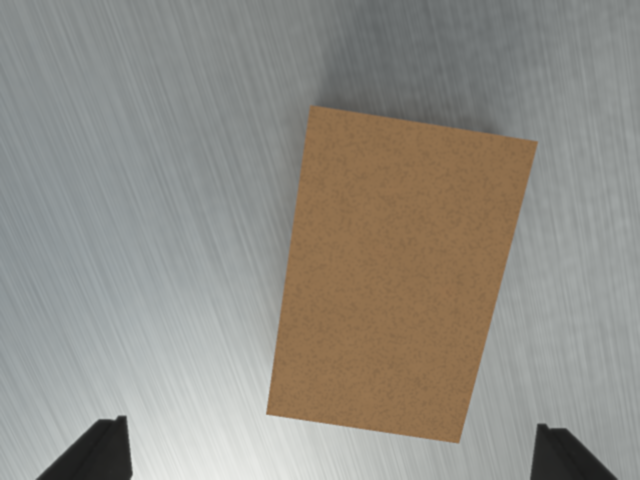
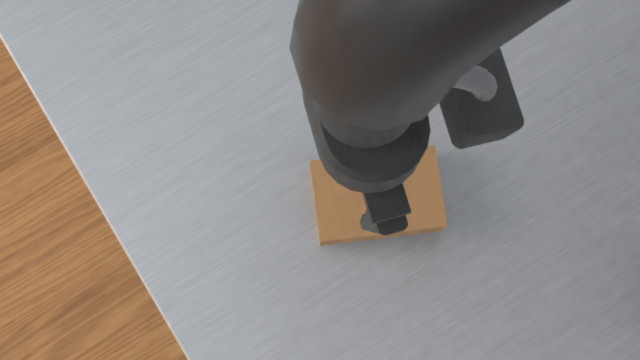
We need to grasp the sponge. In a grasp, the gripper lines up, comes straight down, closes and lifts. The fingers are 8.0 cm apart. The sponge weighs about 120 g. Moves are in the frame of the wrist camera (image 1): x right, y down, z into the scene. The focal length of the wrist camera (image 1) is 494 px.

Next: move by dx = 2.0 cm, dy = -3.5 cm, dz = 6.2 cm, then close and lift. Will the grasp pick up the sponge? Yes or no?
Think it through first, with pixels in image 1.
Open fingertips: (263, 258) and (510, 261)
Their height above the table: 0.5 cm
Way in: clear.
The fingers overlap it by 2.1 cm from their tips.
Width at the pads: 6.2 cm
Once gripped, the pads press on it about 10° from head-on.
Weight: about 120 g
Center of mass: (386, 274), 0.2 cm horizontally from the middle of where it's gripped
The pads can hold that.
Answer: Yes
